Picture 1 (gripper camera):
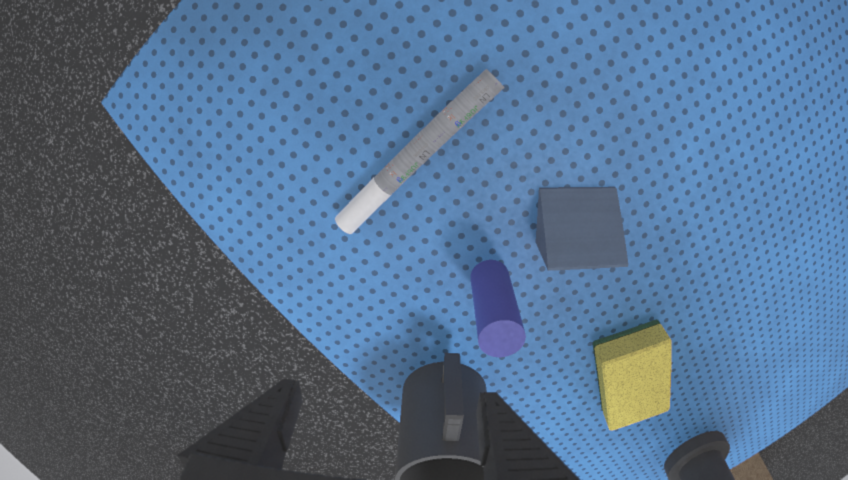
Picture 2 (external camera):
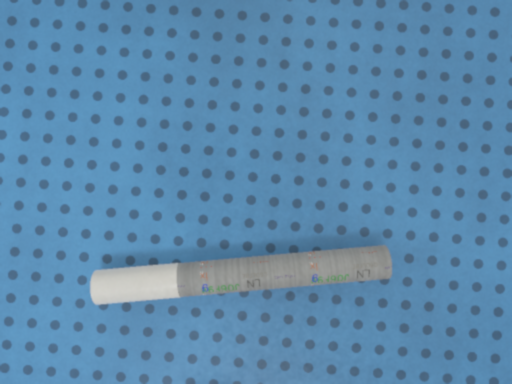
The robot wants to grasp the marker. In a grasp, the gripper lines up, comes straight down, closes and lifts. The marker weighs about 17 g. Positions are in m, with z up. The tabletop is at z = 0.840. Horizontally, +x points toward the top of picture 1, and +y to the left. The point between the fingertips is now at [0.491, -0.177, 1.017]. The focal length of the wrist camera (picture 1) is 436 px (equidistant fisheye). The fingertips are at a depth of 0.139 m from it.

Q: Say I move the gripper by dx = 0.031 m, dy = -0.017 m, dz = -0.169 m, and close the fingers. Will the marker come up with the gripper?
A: No.

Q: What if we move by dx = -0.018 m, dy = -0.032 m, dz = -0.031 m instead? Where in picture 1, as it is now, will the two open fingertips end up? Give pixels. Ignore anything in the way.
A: [402, 371] and [545, 374]

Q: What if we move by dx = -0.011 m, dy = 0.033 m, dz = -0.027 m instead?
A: [246, 355] and [387, 369]
